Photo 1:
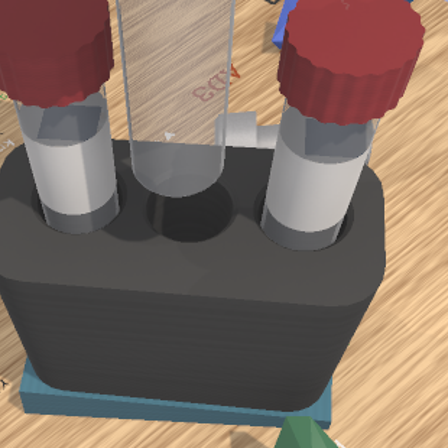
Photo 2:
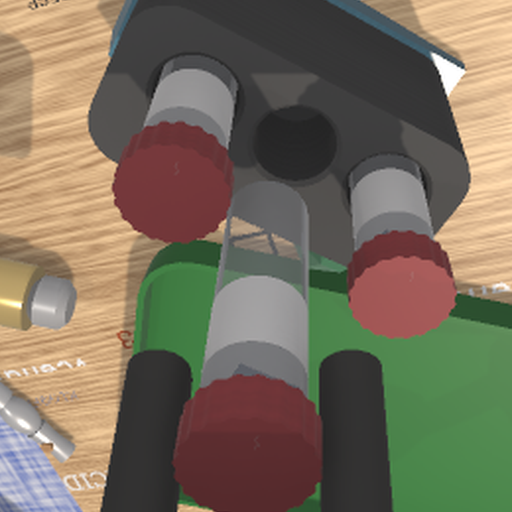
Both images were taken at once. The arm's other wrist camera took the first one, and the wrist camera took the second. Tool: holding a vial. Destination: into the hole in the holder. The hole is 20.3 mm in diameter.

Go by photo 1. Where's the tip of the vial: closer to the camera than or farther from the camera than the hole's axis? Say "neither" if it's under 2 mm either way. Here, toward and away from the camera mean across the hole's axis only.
closer

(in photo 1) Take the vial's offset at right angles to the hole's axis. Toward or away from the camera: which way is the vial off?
Toward the camera

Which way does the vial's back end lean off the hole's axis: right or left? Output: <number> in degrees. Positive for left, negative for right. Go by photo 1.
1

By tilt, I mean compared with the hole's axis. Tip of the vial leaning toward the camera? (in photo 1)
Yes

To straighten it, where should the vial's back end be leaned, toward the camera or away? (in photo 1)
It should be leaned toward the camera.
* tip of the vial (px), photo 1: (177, 166)
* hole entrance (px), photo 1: (189, 203)
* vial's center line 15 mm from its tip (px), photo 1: (176, 94)
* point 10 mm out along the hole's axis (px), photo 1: (190, 168)
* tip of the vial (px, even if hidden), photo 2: (267, 213)
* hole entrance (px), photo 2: (294, 147)
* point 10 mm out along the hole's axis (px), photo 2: (294, 169)
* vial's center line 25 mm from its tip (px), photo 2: (262, 279)
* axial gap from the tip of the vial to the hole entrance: 18.5 mm
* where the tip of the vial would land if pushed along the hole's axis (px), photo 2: (270, 170)
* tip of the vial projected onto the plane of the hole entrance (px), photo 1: (177, 232)

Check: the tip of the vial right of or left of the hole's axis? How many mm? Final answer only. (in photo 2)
5.5 mm left
